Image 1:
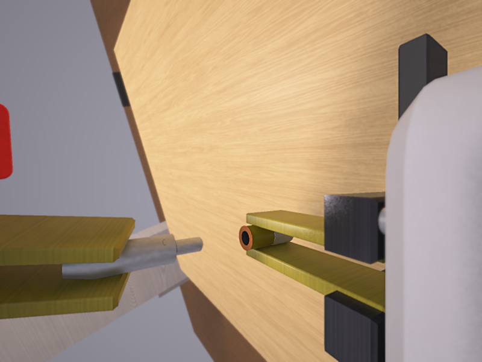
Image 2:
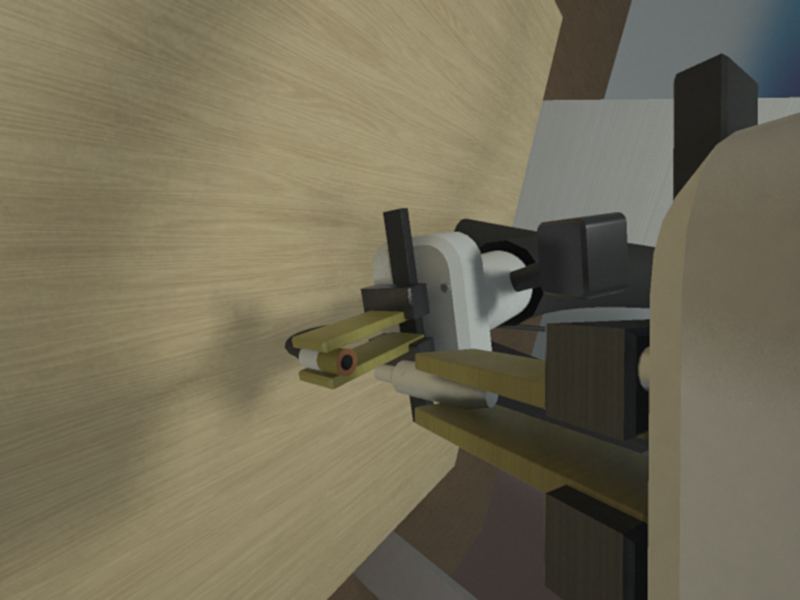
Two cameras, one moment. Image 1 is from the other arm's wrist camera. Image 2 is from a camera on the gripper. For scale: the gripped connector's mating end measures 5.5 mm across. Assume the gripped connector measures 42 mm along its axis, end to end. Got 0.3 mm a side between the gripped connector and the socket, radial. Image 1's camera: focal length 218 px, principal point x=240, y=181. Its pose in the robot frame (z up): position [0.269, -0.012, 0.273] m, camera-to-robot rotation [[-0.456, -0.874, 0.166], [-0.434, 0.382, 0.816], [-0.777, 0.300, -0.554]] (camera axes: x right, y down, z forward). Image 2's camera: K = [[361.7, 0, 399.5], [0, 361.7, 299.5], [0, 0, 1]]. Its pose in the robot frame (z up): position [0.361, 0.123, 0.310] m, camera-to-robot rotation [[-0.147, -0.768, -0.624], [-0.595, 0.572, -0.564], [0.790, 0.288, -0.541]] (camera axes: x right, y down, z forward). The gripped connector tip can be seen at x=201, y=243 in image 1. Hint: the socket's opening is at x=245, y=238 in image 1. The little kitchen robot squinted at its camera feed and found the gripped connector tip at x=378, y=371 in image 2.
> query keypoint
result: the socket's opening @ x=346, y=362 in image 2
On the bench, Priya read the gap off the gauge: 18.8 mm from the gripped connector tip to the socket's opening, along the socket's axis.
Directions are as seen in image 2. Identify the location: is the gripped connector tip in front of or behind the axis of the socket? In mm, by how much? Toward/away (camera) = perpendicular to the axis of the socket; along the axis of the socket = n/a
In front, 2.2 mm

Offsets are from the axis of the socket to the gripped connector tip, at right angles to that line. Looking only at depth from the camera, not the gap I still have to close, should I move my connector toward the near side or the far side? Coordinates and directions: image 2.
Toward the far side.

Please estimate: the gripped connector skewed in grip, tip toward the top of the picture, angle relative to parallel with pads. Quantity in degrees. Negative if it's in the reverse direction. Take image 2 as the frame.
0

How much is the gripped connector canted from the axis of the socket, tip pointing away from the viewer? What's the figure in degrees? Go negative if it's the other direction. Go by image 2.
0

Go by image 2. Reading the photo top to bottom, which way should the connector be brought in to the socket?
Toward the top
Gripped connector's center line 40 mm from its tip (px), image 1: x=71, y=264
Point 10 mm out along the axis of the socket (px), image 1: x=224, y=241
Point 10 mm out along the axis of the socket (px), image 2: x=365, y=365
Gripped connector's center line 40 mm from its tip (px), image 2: x=486, y=393
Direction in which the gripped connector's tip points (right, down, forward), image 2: [-0.75, -0.01, 0.66]
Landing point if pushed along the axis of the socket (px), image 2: x=341, y=364
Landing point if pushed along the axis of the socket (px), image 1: x=242, y=236

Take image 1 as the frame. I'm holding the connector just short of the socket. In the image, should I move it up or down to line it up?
down

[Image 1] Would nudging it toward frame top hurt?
Yes

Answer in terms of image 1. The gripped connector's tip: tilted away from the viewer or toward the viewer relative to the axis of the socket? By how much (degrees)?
Toward, 1°
